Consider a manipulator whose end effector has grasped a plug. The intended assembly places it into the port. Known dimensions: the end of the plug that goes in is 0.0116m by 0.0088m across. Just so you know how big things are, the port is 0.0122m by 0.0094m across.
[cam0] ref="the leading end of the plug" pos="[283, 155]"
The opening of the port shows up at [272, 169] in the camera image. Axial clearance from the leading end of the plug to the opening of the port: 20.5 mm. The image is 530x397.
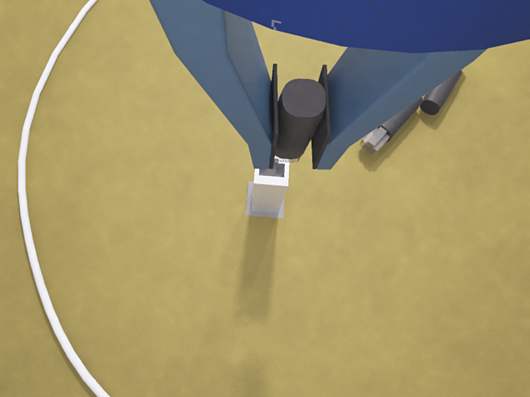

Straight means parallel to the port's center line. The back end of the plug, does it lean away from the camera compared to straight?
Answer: No
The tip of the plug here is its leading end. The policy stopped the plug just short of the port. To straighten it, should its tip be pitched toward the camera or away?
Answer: Its tip should be pitched toward the camera.
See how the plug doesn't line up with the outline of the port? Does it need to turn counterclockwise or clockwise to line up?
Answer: clockwise
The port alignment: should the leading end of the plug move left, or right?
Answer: left
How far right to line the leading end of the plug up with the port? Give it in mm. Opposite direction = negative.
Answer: -3.7
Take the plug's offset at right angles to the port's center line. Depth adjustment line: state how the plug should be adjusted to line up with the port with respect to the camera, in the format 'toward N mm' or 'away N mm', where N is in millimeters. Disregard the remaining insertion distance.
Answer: away 0.9 mm
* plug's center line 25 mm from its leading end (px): [291, 134]
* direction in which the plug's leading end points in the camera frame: [-0.06, 0.19, 0.98]
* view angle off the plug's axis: 18°
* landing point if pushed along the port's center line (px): [279, 172]
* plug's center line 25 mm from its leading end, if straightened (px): [291, 127]
